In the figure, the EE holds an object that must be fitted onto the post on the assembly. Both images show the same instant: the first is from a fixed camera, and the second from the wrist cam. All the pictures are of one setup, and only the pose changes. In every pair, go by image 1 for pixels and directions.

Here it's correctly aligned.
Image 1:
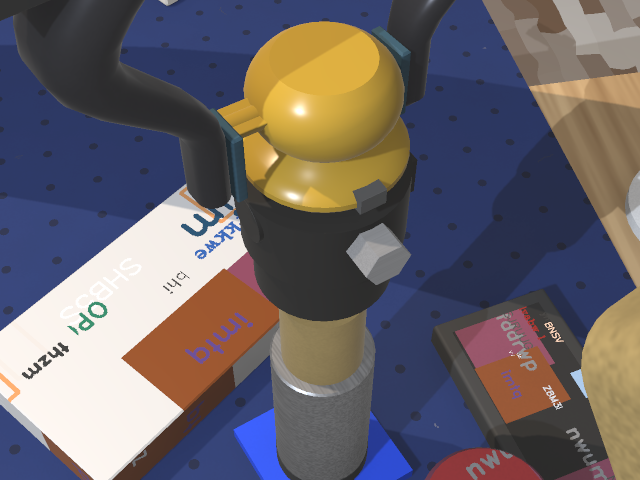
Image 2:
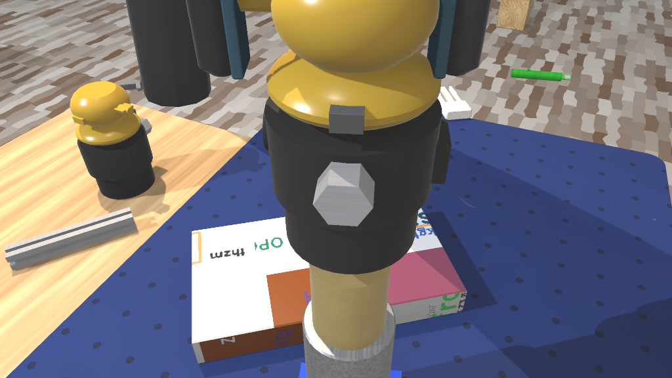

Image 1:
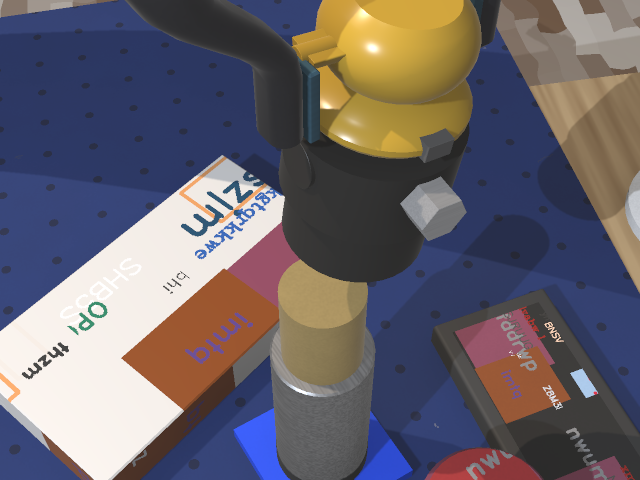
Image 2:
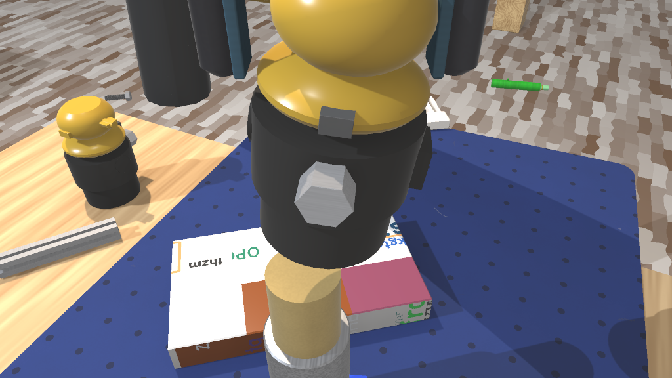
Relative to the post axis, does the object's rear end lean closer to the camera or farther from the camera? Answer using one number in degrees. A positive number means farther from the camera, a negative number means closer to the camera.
2
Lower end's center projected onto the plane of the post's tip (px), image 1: (350, 283)
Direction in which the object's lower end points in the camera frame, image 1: [-0.13, 0.64, 0.76]

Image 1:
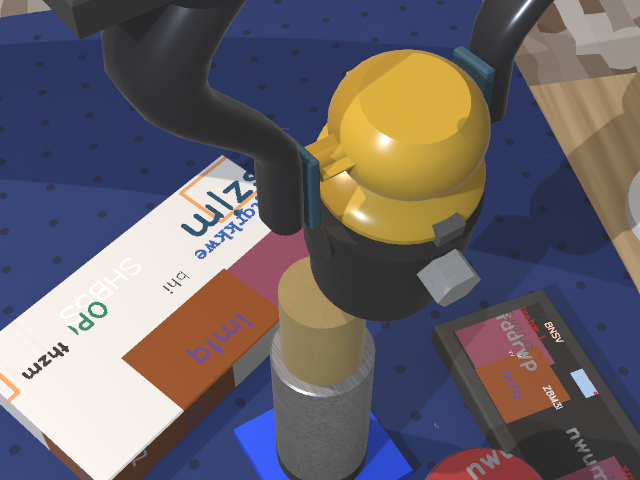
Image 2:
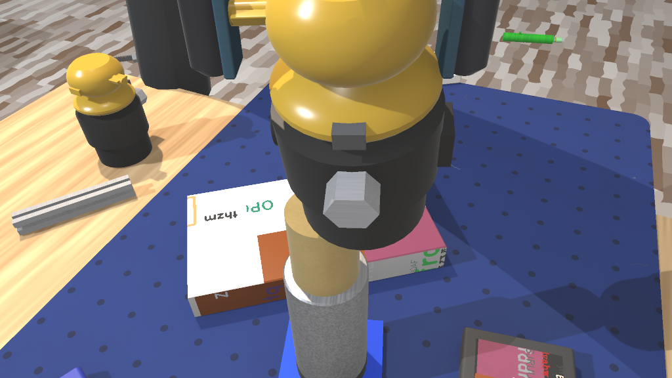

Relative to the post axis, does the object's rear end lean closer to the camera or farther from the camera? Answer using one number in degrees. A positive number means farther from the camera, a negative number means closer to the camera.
-10
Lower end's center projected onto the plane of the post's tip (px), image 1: (376, 283)
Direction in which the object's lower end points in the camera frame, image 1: [-0.05, 0.47, 0.88]

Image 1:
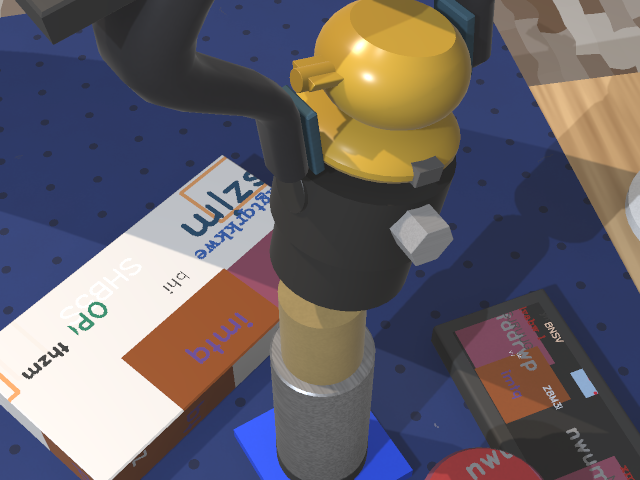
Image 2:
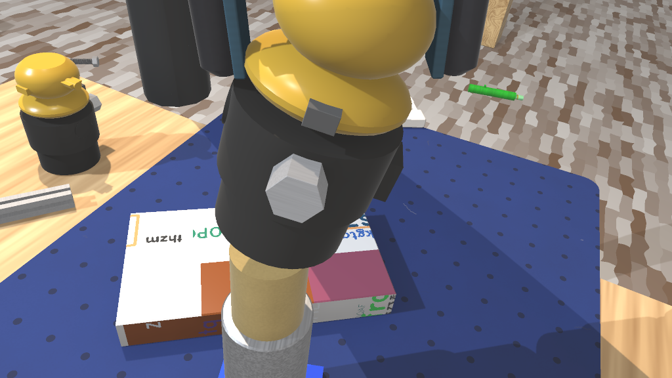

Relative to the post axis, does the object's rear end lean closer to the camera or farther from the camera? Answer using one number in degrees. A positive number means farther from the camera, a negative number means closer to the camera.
7
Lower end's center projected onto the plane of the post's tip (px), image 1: (337, 293)
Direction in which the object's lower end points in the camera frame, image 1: [-0.18, 0.70, 0.69]

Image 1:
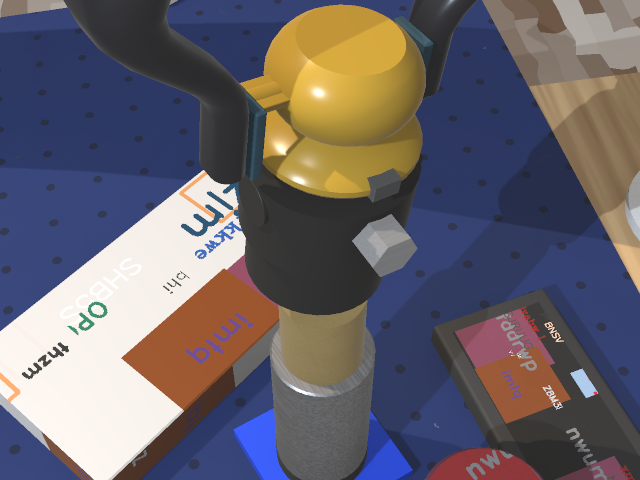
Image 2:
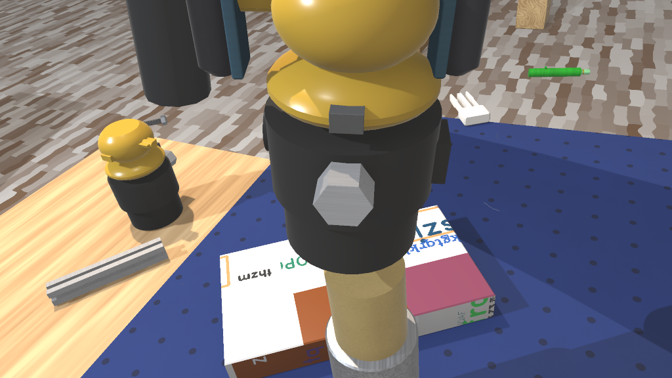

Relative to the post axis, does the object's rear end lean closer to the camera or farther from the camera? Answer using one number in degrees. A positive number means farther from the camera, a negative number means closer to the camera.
2
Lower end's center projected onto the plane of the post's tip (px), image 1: (315, 295)
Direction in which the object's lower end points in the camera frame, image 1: [-0.11, 0.64, 0.76]
